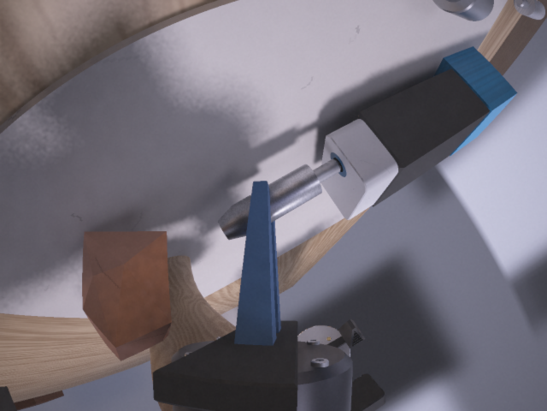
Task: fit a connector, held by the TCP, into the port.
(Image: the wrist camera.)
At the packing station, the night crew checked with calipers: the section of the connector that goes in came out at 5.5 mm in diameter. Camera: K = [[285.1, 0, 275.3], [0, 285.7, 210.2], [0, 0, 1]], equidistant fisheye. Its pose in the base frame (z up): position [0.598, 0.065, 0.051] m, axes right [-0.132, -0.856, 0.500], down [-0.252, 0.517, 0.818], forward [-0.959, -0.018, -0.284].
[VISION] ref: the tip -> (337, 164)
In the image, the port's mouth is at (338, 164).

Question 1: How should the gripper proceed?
It's lined up and straight, so slide it straight in.
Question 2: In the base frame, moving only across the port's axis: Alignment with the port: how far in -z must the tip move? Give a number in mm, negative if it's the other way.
-0.2
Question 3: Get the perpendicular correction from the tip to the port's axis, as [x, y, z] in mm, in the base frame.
[0.0, 0.0, 0.2]
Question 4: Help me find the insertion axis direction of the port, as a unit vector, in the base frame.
[-0.06, -1.00, 0.00]
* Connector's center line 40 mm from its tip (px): (242, 219)
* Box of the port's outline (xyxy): [333, 157, 343, 172]
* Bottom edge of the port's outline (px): (342, 172)
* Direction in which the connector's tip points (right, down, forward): [0.86, -0.50, 0.08]
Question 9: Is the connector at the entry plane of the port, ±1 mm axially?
Yes
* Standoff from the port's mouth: 0.2 mm
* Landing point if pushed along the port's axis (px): (338, 164)
